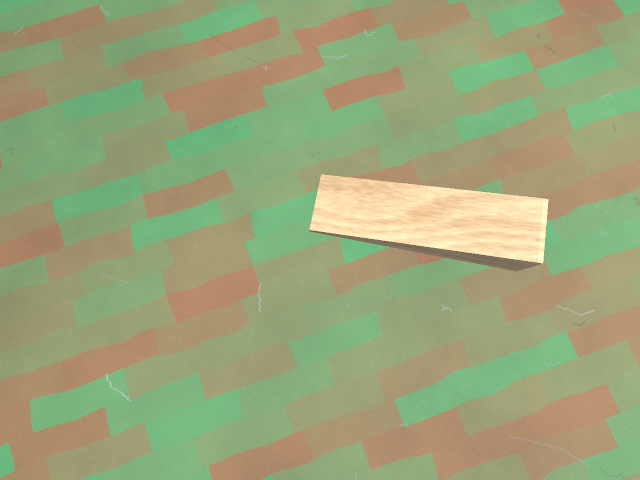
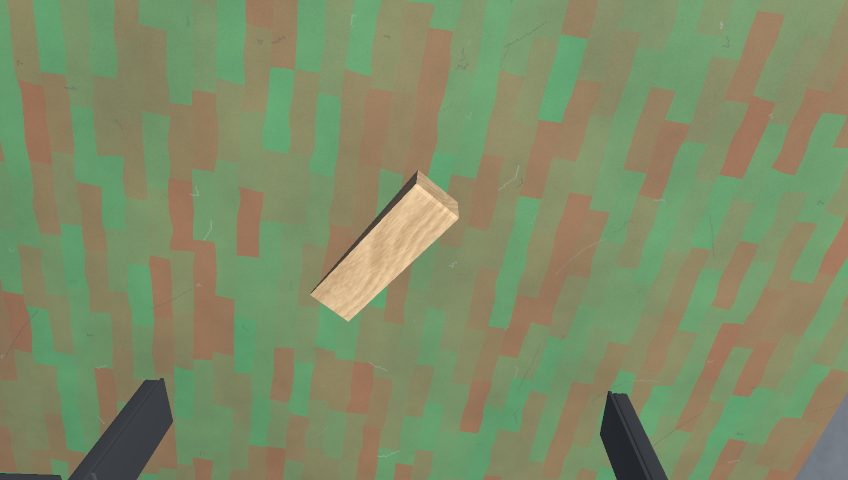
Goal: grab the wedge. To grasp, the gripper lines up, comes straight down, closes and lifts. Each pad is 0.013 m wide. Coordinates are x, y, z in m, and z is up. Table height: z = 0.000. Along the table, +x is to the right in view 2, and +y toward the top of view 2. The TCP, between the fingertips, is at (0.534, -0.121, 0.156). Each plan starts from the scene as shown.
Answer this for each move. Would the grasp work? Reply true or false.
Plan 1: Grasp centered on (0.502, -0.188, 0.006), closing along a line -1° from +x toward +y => false
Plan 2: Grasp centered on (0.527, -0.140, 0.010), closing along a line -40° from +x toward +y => true
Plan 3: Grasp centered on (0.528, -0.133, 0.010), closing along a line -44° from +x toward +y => true
